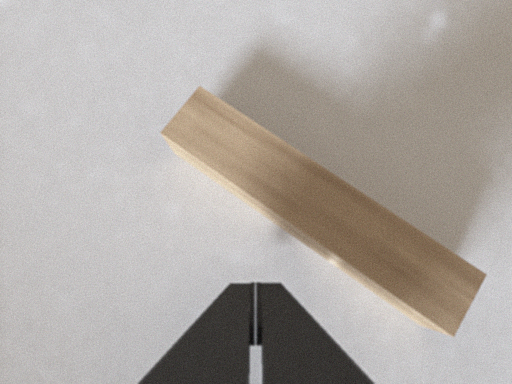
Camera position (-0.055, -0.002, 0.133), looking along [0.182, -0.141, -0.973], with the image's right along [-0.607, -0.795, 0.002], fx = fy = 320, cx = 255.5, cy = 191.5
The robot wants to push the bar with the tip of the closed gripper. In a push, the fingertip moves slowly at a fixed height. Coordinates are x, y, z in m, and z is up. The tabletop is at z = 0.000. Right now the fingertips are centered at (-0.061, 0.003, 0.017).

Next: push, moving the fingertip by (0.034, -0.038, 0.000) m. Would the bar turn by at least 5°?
Yes.

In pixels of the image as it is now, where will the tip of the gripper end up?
(278, 154)

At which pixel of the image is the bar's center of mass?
(309, 205)
